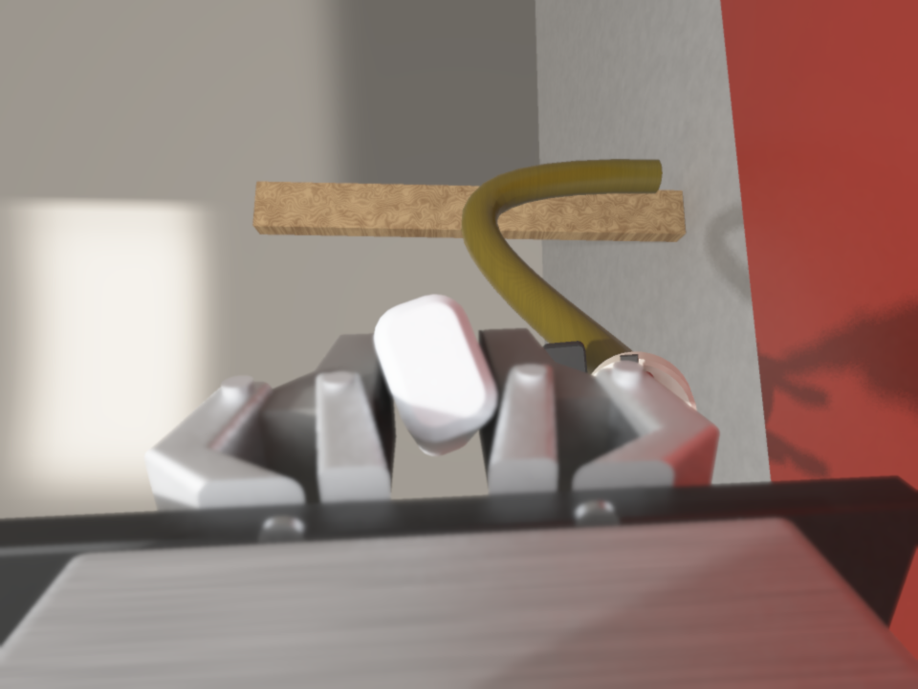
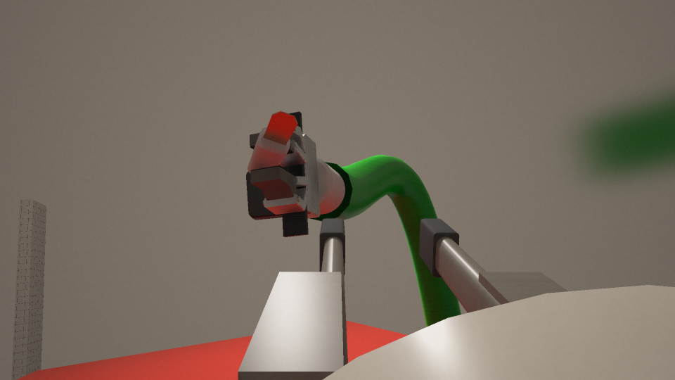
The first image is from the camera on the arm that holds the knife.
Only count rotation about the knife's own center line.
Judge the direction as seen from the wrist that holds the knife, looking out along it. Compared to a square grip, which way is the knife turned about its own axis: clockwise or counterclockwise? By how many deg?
Counterclockwise, 18°
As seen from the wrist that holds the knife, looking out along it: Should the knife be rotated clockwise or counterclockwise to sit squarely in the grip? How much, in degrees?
Clockwise, 18°
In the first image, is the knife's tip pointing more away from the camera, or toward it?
Away
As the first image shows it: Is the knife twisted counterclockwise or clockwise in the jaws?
Counterclockwise
